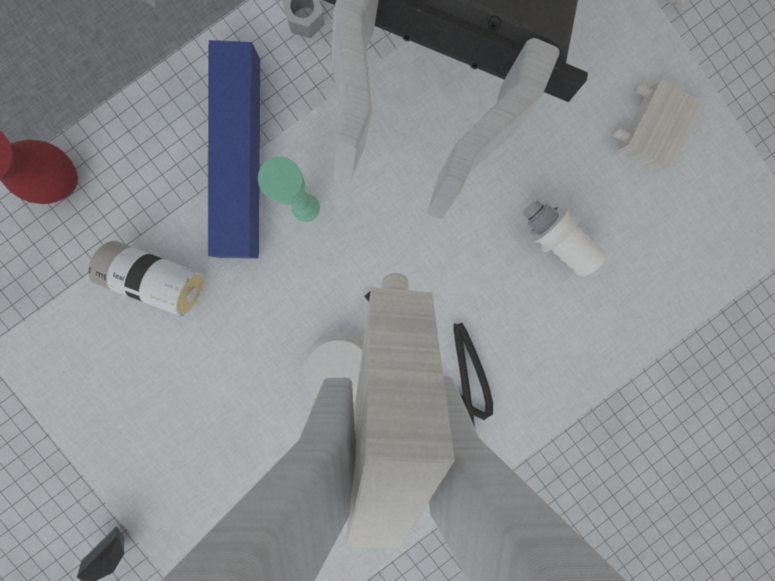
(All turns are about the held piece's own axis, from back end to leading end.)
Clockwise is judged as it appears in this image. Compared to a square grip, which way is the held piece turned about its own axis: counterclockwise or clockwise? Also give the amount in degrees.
Clockwise, 8°

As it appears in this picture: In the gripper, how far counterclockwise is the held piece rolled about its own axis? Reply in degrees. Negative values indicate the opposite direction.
-8

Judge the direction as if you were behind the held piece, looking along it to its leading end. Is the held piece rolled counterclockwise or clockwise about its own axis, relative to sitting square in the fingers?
Clockwise
